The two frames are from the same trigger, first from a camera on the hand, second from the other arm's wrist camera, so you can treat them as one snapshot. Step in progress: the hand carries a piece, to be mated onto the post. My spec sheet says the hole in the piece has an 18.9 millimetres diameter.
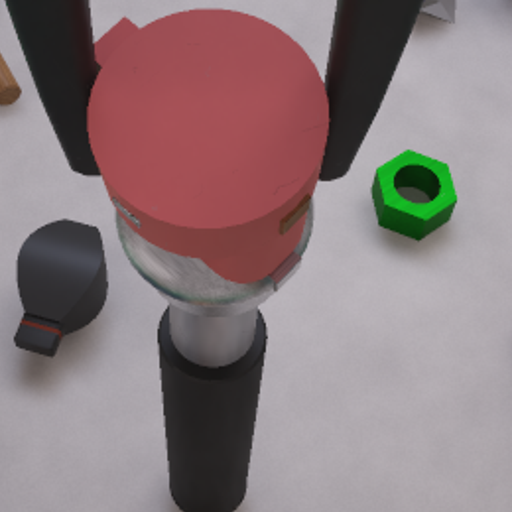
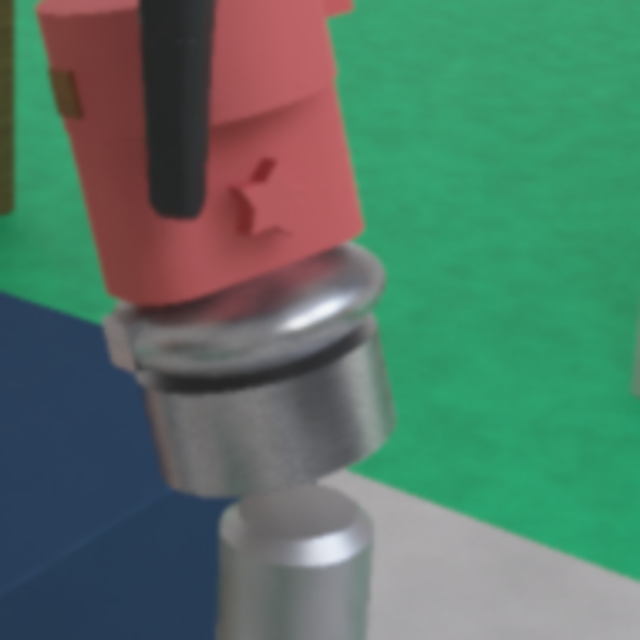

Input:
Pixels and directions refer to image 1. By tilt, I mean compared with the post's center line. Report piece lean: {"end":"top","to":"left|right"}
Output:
{"end":"top","to":"left"}
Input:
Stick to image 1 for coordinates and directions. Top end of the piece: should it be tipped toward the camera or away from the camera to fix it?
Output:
away
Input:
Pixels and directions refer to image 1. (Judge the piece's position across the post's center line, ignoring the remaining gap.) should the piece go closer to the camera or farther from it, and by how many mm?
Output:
farther from the camera, 2.6 mm
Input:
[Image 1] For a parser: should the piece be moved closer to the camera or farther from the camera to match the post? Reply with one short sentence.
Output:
It should be moved farther from the camera.
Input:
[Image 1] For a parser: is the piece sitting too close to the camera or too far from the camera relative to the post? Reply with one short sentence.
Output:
It is too close to the camera.
